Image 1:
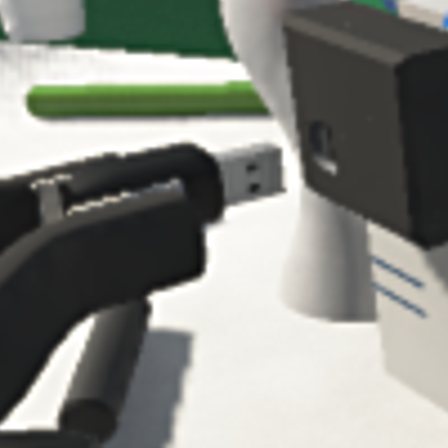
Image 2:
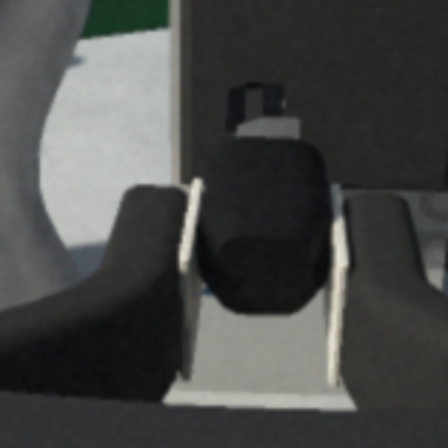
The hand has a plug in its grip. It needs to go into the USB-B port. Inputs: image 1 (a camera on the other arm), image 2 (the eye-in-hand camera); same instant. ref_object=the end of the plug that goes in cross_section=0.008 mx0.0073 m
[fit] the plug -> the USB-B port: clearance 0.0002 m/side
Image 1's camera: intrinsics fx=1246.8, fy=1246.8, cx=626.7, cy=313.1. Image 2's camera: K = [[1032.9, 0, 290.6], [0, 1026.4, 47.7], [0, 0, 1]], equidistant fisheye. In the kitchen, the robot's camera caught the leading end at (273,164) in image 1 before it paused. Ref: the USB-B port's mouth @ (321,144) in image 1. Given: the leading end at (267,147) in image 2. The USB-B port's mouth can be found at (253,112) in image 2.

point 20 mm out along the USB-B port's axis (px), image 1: (213,173)
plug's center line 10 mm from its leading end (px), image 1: (217,177)
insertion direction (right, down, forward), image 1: [0.73, -0.32, 0.60]
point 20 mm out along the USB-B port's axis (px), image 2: (248,176)
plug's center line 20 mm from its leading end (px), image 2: (265,216)
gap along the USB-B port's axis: 10.3 mm
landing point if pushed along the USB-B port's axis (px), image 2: (268,116)
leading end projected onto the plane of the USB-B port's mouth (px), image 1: (327,149)
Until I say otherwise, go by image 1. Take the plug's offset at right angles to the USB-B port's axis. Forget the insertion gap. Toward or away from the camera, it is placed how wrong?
Too much toward the camera
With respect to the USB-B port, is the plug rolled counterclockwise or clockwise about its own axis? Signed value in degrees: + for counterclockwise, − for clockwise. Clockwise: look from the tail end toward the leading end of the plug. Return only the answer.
-0.2
